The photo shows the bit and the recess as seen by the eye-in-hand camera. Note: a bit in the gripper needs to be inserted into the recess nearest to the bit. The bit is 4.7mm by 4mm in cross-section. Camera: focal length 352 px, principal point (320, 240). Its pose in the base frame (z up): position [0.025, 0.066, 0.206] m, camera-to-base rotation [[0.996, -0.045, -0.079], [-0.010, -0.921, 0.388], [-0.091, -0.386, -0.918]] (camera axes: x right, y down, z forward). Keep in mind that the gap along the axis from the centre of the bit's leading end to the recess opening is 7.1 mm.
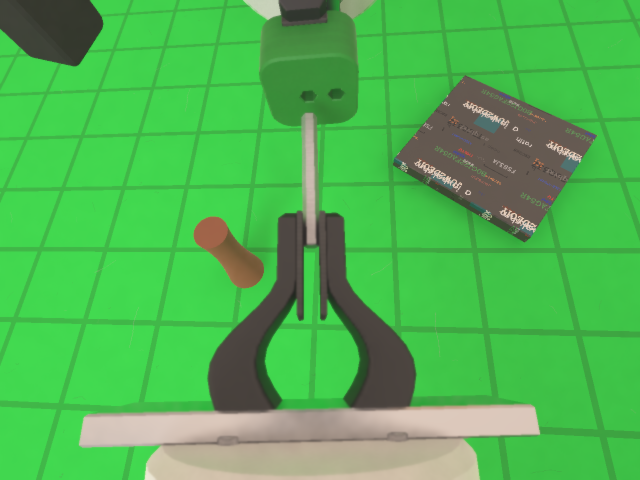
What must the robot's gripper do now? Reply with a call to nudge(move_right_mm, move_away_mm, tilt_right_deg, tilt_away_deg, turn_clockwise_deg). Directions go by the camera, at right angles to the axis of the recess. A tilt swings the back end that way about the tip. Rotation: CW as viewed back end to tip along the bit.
nudge(-0.1, -0.1, 0, -1, -6)

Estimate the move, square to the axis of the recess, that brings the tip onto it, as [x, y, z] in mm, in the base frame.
[-0.1, 0.0, 0.1]

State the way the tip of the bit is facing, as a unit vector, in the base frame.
[0.00, 1.00, 0.09]

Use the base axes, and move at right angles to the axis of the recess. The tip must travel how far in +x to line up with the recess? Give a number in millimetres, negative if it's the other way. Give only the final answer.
-0.1

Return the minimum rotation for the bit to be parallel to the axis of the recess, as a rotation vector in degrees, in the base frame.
[-1, 0, 0]
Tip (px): (309, 116)
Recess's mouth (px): (308, 96)
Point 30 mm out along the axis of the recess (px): (309, 183)
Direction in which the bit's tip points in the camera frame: [-0.02, -0.95, 0.30]
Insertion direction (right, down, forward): [-0.02, -0.95, 0.32]
